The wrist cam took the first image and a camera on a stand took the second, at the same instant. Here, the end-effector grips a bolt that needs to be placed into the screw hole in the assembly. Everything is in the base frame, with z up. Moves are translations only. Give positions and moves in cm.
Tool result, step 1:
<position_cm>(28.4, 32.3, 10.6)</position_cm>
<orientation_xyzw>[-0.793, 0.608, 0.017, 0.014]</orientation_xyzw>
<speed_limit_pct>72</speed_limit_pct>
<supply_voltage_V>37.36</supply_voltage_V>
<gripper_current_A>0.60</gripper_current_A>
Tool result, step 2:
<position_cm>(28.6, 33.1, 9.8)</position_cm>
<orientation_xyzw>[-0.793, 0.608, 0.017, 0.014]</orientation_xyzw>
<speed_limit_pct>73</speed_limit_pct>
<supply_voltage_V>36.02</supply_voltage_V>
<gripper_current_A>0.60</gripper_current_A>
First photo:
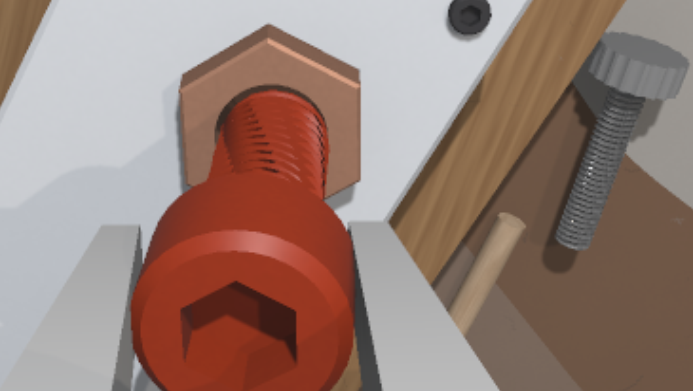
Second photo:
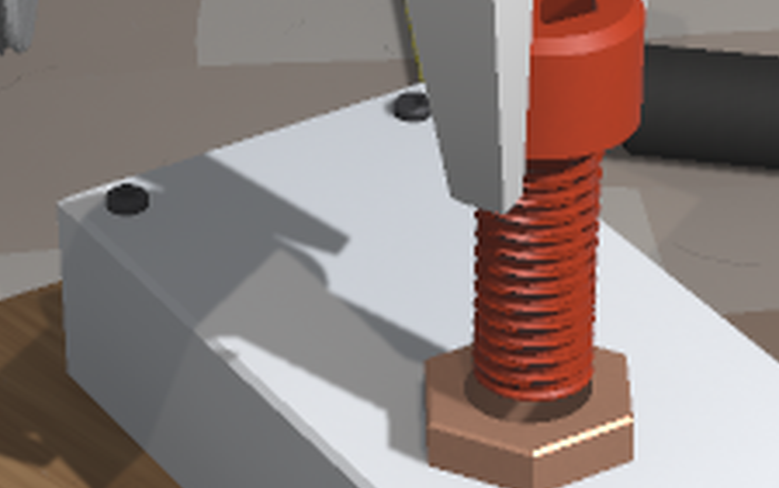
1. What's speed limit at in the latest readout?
73%
